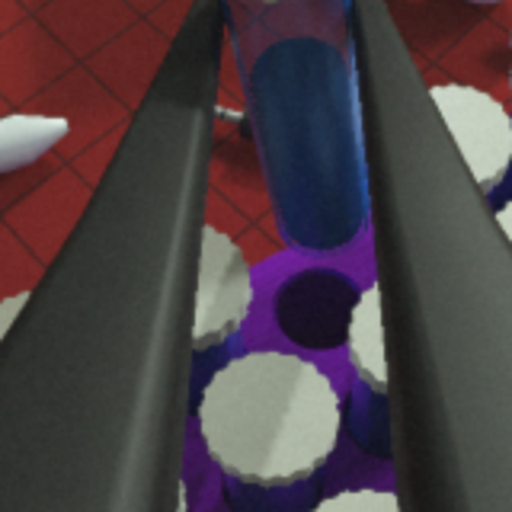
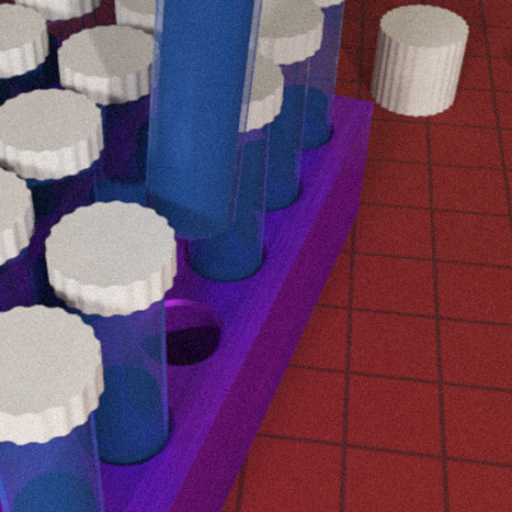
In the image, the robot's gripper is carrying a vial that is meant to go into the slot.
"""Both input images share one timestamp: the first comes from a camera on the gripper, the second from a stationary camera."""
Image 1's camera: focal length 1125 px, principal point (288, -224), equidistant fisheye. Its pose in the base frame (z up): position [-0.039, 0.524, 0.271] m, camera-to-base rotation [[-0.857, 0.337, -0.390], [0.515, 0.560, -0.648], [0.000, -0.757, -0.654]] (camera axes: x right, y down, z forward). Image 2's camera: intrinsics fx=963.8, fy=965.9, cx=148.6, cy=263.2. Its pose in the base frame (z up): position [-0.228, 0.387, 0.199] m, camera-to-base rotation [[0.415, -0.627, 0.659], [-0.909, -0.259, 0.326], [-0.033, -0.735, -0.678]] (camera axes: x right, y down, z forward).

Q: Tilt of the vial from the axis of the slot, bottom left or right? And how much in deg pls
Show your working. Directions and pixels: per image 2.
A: Bottom at (189, 214)
30 mm back along its center line: (202, 77)
If it were straight, that would be at (188, 82)
The difference has a component of 13.6 px right
At about 5.7 px/mm, that's 13.6 / 5.7 = 2.4 mm
Its tail end leans asin(2.4 / 30) = 5° that way, so its bottom points left
Answer: left, 5°

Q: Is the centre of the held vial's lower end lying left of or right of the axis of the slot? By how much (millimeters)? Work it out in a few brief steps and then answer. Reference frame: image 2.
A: Bottom at (189, 214), slot at (179, 331)
Gap along the axis ≈ 36.7 mm
Pushed straight in, it lands at (190, 341)
Its miss has a component of 10.7 px right
Scale that way ≈ 4.49 px/mm
Offset = 10.7 / 4.49 = 2.4 mm
Answer: right, 2.4 mm

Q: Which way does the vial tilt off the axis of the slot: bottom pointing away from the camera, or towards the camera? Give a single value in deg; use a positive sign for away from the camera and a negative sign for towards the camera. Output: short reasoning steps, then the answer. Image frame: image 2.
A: If it were straight, the vial would be seen about 50° from end-on
It's seen about 54° from end-on
Its tail end leans 54 - 50 = 4° away from the camera, so its bottom points towards the camera
Answer: -4

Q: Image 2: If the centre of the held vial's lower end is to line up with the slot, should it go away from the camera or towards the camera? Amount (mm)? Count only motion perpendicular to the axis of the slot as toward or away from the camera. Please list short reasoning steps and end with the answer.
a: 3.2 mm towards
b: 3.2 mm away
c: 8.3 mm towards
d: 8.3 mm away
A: Image 2: bottom at (189, 214), slot at (179, 331)
Image 1: bottom at (323, 218), slot at (319, 309)
Let g be the gap along the axis, d the offset away from image 2's camera, and s the offset to the right in image 2
s ≈ 2.4 mm
In image 2 it looks 22.8 mm out along the axis: 0.69 g + 0.73 d - 0.01 s = 22.8
In image 1 it looks 17.5 mm out along the axis: 0.38 g - 0.79 d + 0.48 s = 17.5
Solving: g = 36.4 mm, d = -3.2 mm
Answer: b

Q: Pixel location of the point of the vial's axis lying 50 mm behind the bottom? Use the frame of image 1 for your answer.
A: (298, 74)

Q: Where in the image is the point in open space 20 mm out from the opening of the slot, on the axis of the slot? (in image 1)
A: (321, 272)

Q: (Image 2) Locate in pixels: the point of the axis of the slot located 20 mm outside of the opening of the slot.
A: (178, 266)

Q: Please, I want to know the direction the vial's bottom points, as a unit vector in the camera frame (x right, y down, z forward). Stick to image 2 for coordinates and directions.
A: [-0.05, 0.77, 0.63]

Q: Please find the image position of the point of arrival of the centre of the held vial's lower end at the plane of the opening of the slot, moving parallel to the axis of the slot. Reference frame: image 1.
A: (318, 292)

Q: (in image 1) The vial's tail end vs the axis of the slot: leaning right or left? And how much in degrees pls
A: left, 6°

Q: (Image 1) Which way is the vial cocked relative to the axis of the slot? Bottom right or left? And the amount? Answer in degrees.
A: right, 6°
